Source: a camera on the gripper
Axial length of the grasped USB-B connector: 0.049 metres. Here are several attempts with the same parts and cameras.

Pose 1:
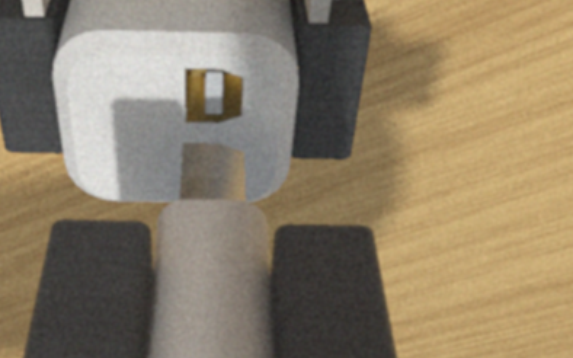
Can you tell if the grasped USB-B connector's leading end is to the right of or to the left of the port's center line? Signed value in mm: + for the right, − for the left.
0
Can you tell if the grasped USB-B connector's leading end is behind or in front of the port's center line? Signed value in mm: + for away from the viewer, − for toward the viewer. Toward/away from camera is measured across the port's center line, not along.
0
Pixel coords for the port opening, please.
[213, 96]
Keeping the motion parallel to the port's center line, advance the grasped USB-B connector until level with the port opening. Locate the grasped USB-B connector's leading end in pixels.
[213, 96]
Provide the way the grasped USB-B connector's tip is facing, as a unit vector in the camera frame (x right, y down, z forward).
[0.01, -0.72, 0.69]
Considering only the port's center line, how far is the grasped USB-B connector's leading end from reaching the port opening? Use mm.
16 mm

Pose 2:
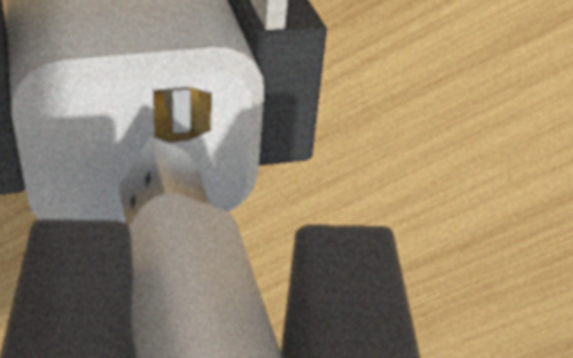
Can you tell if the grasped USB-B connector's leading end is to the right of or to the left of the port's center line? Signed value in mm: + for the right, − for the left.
-5
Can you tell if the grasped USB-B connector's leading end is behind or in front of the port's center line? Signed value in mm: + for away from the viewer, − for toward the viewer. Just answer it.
-1
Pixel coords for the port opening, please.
[182, 115]
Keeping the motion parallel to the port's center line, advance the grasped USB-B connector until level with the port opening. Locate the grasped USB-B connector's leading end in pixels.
[146, 117]
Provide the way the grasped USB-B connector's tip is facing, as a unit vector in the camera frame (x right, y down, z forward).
[-0.20, -0.70, 0.68]
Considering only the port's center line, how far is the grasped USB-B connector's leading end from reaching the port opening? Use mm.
11 mm
